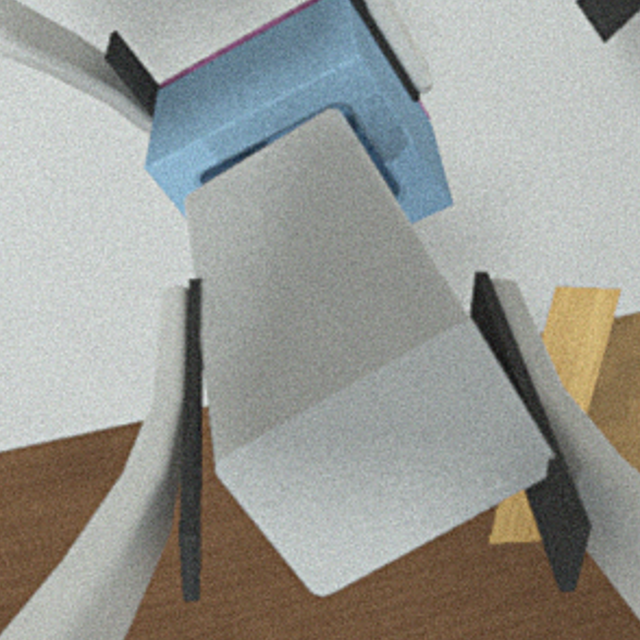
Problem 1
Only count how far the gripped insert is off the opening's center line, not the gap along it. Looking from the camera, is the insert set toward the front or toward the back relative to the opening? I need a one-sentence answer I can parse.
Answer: It is set toward the front.
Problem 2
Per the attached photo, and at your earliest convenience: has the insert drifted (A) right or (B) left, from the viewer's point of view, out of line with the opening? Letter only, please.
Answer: B
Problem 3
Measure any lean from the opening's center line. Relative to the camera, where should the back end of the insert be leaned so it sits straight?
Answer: Away from the camera
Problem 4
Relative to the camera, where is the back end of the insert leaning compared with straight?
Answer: Toward the camera
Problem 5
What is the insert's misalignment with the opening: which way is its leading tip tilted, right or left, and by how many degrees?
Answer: Left, 8 degrees
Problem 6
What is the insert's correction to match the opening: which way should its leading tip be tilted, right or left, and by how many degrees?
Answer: Right, 8 degrees
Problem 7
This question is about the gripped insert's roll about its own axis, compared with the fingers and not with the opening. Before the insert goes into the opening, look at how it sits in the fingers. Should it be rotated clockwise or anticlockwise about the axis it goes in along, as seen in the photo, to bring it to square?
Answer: It should be rotated clockwise.
